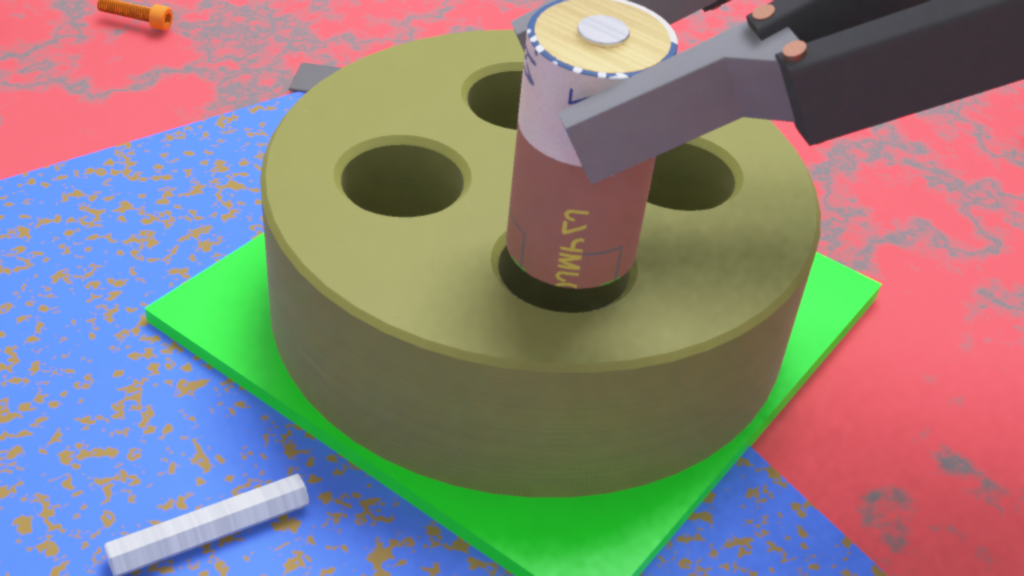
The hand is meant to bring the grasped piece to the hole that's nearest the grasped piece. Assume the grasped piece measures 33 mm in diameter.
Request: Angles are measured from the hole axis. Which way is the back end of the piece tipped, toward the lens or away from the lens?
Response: Toward the lens
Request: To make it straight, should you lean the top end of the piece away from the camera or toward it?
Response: away
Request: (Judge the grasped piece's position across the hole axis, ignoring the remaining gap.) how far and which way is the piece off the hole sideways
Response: 1.1 mm right
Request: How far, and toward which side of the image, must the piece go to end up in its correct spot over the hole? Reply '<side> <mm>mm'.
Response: left 1.1mm
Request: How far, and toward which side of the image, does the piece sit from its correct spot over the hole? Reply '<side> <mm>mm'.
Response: right 1.1mm
